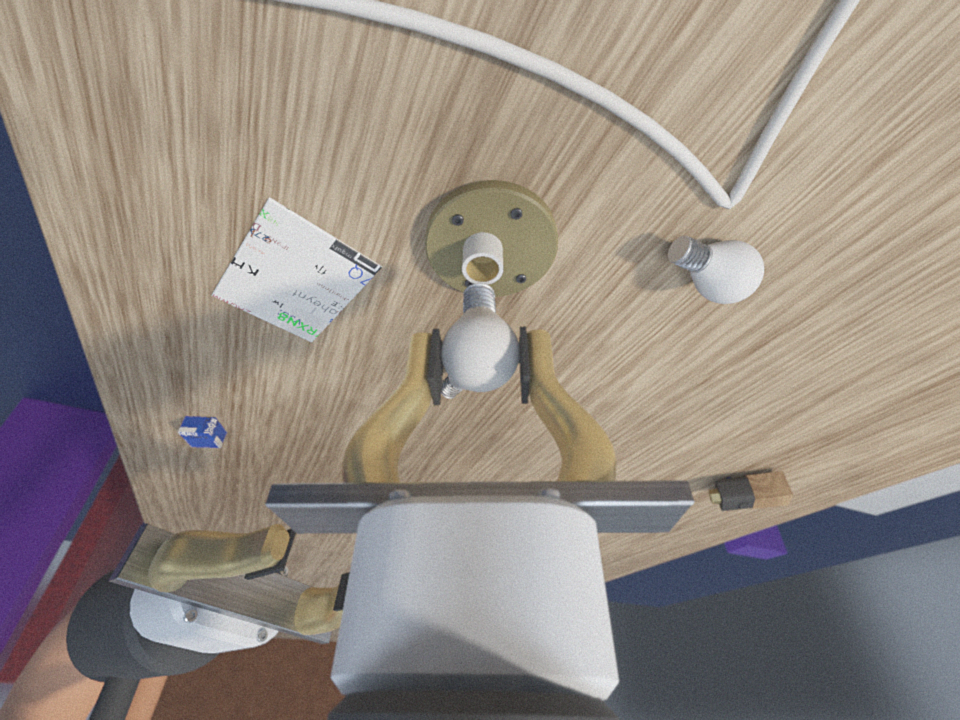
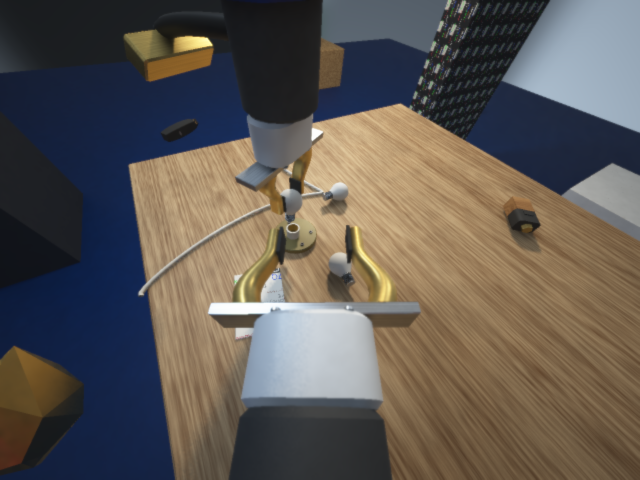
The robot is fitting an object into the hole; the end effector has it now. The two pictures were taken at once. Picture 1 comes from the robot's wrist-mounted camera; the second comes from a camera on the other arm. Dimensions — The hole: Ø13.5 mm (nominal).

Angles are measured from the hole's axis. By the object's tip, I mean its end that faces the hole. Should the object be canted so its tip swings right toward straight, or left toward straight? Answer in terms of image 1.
Right
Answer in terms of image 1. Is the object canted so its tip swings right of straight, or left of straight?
Left
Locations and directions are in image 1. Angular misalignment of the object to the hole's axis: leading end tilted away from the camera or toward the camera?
toward
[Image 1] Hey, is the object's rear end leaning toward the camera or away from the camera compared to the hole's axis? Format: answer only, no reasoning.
away
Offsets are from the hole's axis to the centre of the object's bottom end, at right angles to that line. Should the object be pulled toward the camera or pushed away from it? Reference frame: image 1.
pushed
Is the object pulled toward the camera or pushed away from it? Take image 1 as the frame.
pulled
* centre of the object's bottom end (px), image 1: (478, 293)
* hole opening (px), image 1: (482, 269)
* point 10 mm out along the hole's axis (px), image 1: (482, 286)
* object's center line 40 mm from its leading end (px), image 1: (481, 383)
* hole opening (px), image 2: (292, 228)
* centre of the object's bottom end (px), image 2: (290, 218)
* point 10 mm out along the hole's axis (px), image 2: (292, 222)
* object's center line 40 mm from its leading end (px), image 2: (290, 192)
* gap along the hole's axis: 17 mm
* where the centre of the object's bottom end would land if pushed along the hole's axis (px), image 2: (290, 227)
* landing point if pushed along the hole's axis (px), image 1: (479, 264)
